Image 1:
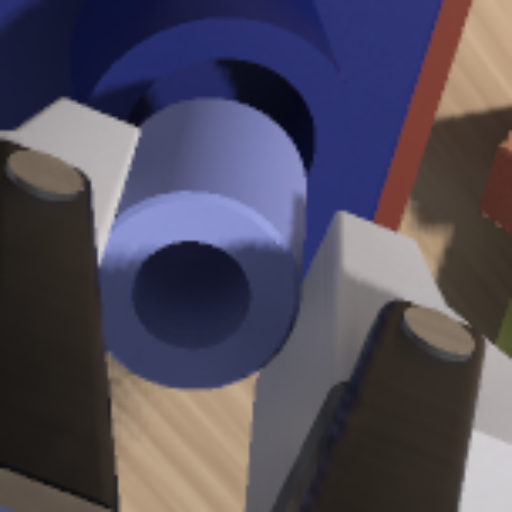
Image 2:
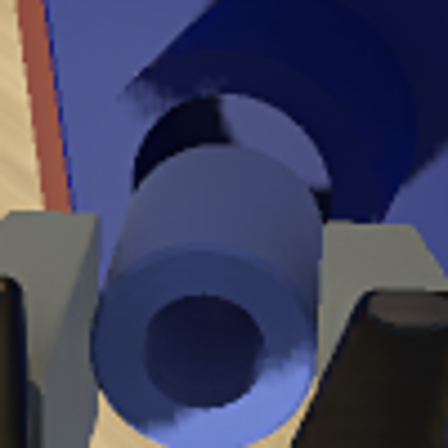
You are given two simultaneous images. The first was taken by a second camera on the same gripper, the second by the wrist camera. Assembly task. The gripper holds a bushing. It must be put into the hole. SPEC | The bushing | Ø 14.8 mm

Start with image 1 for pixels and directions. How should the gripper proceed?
Swing the bushing's back end 9° right and 7° away from the camera, pivoting on its leading end. Shift the bushing 1.3 mm right and 1.2 mm away from the camera. Then push it straight in.

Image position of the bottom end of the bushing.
(210, 187)

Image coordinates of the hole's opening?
(218, 147)

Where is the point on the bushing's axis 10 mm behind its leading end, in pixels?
(200, 247)

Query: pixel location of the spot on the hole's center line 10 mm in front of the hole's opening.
(232, 210)

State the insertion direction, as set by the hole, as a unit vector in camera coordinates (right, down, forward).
[-0.17, -0.30, 0.94]

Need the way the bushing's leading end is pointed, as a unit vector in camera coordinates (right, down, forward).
[0.01, -0.21, 0.98]

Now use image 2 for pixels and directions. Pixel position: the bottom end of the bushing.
(223, 239)

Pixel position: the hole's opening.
(230, 193)

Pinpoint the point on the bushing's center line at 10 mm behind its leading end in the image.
(212, 301)

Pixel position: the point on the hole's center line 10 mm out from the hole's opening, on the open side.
(193, 243)

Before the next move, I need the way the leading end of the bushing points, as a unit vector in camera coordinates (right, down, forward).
[0.01, -0.21, 0.98]

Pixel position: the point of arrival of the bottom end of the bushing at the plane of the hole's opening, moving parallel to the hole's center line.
(251, 198)

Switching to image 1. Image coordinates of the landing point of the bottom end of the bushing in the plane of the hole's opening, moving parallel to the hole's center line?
(201, 138)
